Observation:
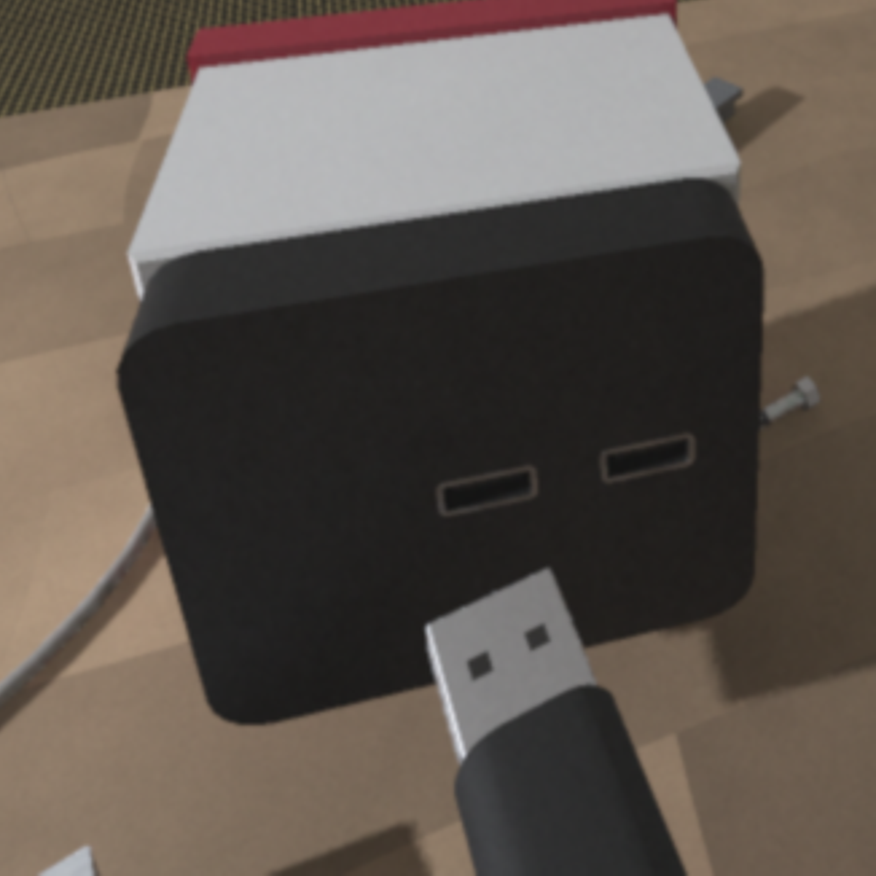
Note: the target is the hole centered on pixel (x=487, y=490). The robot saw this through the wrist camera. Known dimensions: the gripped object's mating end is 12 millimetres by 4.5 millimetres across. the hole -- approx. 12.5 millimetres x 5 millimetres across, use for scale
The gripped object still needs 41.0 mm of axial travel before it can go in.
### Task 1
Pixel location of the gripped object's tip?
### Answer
(490, 609)
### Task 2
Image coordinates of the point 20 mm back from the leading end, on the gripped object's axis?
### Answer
(570, 844)
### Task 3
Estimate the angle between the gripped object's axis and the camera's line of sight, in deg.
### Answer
57°
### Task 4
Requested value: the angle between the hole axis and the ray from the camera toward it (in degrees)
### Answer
51°
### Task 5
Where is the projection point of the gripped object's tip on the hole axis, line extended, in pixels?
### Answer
(511, 830)
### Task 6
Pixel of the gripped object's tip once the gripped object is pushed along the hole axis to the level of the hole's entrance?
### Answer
(470, 298)
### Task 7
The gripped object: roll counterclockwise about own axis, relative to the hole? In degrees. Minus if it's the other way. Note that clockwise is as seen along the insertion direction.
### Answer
-1
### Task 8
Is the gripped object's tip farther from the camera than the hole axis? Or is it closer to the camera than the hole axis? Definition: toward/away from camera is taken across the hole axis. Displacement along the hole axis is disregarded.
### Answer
Closer
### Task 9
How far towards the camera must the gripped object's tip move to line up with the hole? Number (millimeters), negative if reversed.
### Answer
-35
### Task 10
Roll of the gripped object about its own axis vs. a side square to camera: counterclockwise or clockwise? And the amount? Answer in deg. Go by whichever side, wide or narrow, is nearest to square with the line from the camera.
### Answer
Clockwise, 8°
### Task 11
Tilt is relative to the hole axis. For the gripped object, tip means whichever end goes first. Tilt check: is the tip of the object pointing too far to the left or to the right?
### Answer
left
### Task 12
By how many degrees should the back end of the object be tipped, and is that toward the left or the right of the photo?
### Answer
14°, toward the left.
